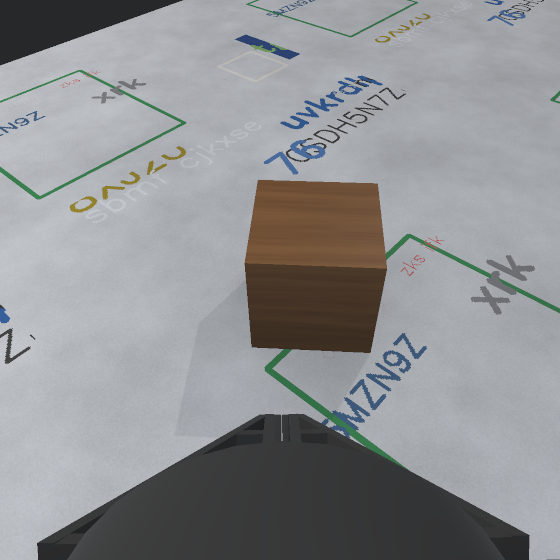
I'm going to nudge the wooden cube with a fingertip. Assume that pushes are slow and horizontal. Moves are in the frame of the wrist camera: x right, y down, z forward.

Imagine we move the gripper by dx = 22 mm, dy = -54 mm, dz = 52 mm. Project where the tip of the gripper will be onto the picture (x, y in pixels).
[340, 252]

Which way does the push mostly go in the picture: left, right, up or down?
up

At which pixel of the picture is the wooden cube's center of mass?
[314, 266]

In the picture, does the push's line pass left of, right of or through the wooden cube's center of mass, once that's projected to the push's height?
Right of it

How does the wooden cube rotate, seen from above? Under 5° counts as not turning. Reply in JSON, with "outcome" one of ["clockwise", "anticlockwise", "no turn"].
{"outcome": "anticlockwise"}
